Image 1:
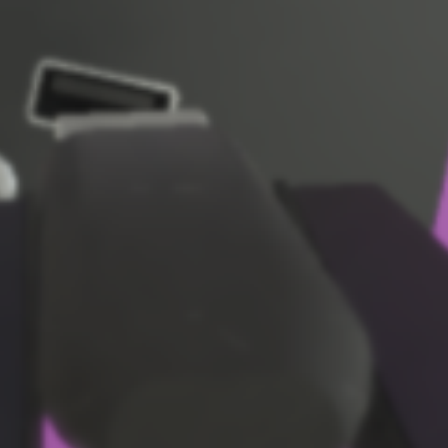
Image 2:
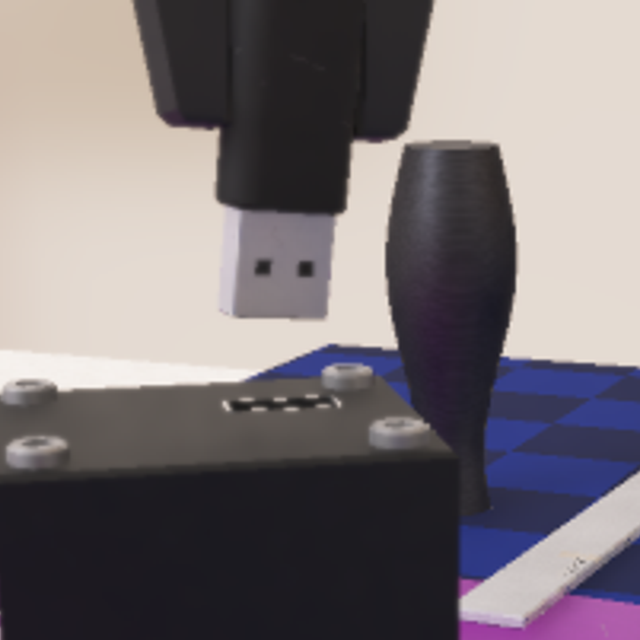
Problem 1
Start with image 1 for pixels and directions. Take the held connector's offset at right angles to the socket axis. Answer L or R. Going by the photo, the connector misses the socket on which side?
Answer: R

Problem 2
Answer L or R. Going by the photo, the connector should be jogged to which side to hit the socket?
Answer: L

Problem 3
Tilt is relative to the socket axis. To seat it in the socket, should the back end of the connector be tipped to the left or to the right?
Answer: right

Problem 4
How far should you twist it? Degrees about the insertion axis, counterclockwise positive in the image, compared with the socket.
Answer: -16
